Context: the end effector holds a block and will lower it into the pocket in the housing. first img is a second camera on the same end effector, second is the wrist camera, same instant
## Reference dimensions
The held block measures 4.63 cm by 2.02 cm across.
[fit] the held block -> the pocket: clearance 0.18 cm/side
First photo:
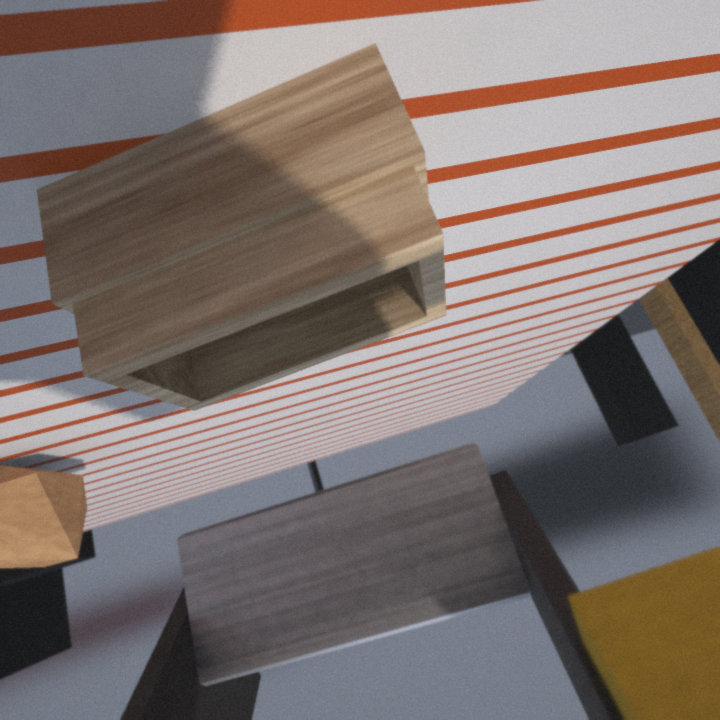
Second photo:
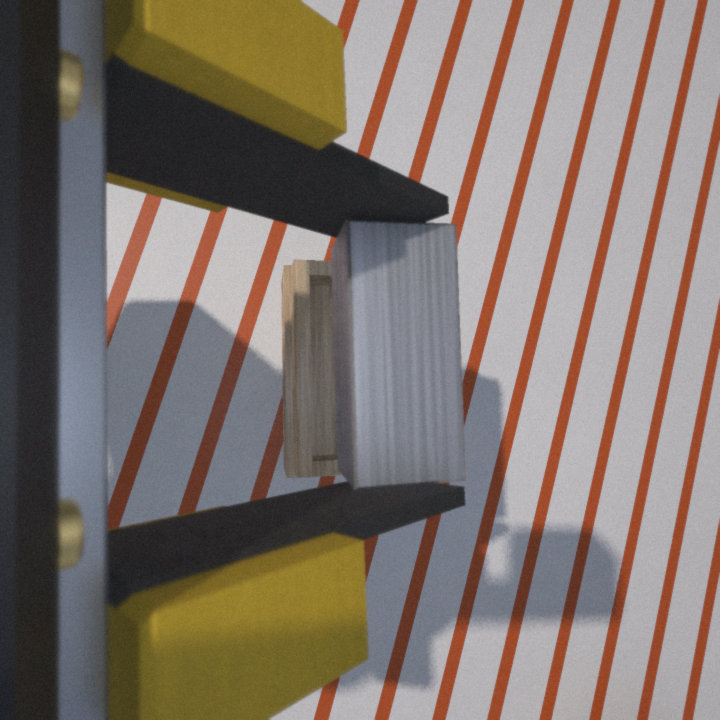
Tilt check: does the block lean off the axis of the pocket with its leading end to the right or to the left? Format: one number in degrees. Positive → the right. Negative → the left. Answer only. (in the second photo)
0.1
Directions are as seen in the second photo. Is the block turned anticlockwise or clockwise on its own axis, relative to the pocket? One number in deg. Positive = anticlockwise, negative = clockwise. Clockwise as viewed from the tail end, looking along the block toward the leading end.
0.9
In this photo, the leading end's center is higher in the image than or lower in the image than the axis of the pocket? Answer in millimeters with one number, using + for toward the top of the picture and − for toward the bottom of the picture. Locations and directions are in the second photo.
0
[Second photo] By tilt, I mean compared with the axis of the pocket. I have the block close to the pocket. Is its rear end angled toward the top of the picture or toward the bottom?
Bottom
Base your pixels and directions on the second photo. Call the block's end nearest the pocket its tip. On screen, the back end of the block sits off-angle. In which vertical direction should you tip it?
Up
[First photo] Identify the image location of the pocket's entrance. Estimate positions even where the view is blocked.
[293, 342]
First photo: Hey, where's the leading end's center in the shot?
[338, 490]
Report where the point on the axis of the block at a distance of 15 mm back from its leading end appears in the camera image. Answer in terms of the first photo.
[363, 586]
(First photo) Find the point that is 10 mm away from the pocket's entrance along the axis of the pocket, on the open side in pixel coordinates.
[308, 393]
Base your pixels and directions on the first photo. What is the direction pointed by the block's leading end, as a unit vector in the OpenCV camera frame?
[-0.28, -0.91, 0.30]
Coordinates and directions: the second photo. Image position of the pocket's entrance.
[354, 366]
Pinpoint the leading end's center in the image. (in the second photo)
[380, 358]
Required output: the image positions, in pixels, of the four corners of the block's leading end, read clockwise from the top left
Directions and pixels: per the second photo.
[333, 253], [418, 255], [425, 459], [339, 465]
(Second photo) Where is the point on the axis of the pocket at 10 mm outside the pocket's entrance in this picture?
[362, 363]
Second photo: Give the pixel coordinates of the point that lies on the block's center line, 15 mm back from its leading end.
[399, 354]
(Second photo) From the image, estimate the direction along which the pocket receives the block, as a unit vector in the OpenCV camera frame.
[-0.21, 0.06, 0.98]
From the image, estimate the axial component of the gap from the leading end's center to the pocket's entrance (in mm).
27
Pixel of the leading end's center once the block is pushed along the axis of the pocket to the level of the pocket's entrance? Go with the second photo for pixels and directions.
[356, 366]
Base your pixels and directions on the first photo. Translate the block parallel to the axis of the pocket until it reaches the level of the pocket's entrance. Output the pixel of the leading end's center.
[293, 342]
